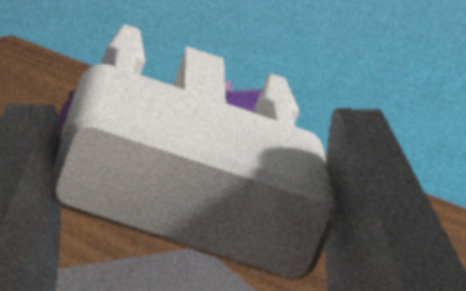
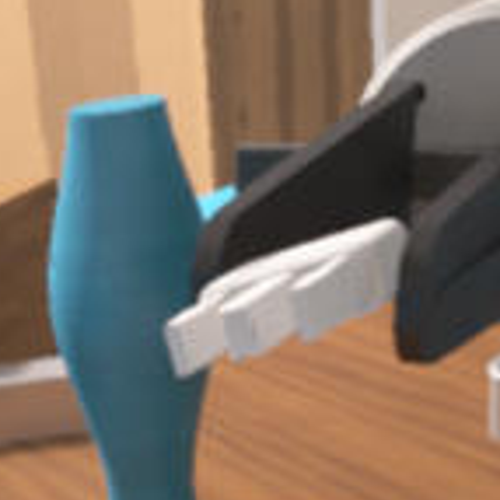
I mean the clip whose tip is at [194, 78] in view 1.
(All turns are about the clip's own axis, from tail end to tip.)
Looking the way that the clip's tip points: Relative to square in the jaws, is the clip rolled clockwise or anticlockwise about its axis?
Clockwise
